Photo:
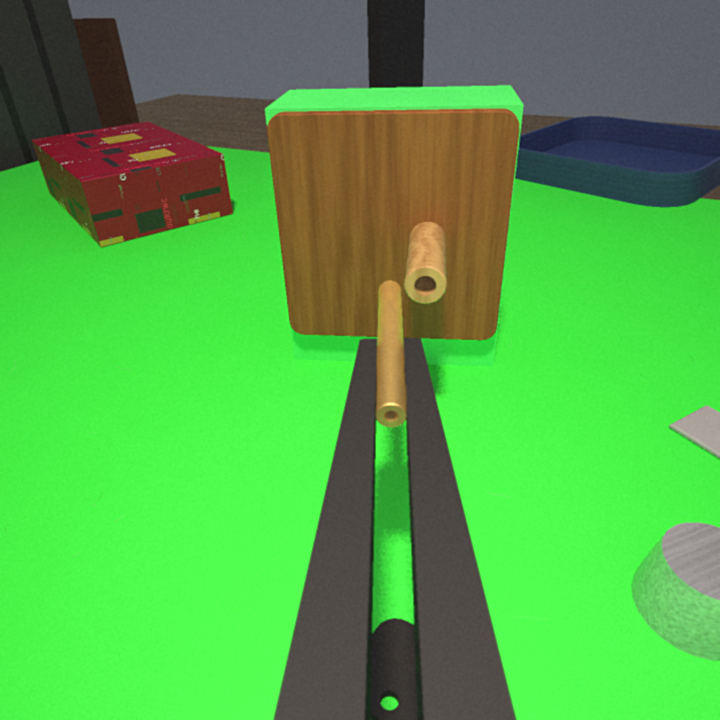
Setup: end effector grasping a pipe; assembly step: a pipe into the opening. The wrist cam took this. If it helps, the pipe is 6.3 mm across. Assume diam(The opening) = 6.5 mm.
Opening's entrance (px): (425, 285)
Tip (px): (389, 290)
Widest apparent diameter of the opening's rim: 22 px
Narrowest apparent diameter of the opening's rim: 20 px
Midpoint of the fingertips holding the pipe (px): (390, 349)
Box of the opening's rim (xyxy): [414, 275, 436, 295]
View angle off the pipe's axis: 27.1°
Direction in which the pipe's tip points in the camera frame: [0.04, -0.55, 0.83]
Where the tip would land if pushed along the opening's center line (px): (391, 278)
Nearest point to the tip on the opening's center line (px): (424, 297)
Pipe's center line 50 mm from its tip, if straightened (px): (372, 399)

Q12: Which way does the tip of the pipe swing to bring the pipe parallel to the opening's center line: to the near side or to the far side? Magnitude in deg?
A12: Near side, 0.3°

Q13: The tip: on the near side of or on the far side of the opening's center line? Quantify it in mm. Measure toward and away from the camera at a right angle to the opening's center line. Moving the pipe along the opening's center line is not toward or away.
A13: Near side, 1.3 mm

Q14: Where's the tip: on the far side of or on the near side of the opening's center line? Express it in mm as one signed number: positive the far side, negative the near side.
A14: -1.3

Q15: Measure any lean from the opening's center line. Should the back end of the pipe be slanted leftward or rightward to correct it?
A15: It should be slanted leftward.

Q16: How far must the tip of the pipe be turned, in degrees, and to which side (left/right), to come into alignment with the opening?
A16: 4.3 degrees, right
